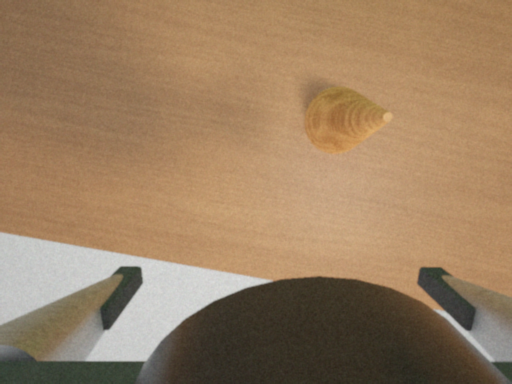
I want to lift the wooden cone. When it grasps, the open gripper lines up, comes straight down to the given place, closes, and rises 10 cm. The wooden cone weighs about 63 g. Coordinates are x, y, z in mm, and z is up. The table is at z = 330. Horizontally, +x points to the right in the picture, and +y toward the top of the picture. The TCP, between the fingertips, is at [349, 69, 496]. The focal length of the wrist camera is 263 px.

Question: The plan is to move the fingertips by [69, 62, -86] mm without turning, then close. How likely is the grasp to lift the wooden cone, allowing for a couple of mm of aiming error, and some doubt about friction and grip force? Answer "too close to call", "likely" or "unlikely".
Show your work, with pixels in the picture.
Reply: Open fingertips: [295, 116] and [458, 117]
Their height above the table: 80 mm
Way in: clear.
The fingers overlap it by 18 mm from their tips.
Width at the pads: 14 mm
Once gripped, the pads press on it about 15° from head-on.
Weight: about 63 g
Center of mass: [346, 120], 1 mm horizontally from the middle of where it's gripped
The pads can hold that.
Answer: likely

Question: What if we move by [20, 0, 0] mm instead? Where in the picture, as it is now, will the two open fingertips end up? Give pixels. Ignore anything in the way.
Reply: [195, 274] and [469, 275]

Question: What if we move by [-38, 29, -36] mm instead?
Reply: [89, 182] and [305, 183]

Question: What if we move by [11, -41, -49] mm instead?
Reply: [201, 291] and [376, 291]

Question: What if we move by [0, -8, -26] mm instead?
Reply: [166, 260] and [383, 260]

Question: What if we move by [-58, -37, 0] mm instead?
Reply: [12, 354] and [265, 354]

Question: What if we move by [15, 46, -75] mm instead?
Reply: [209, 143] and [379, 144]

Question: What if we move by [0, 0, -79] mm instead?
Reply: [191, 211] and [347, 211]

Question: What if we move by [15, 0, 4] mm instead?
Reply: [179, 281] and [465, 281]
